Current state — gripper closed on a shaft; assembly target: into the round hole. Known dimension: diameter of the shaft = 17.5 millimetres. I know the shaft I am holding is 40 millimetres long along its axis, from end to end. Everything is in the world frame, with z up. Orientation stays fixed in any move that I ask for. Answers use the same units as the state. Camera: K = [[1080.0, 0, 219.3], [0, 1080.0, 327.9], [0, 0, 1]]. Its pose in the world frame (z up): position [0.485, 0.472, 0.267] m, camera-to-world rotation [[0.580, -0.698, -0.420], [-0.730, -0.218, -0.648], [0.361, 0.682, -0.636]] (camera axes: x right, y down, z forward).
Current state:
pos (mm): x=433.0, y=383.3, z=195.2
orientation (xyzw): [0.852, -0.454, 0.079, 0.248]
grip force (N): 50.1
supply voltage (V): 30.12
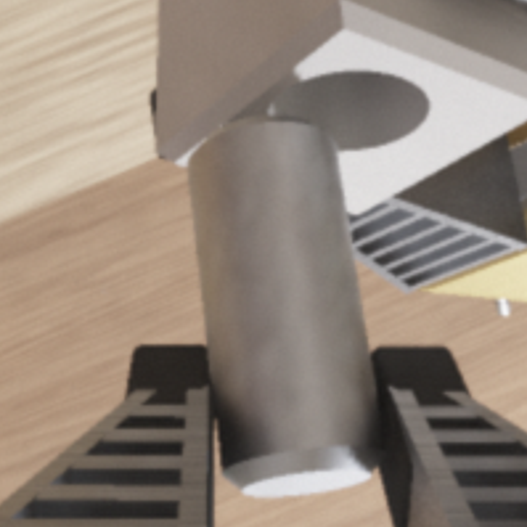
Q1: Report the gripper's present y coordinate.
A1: 383.3 mm
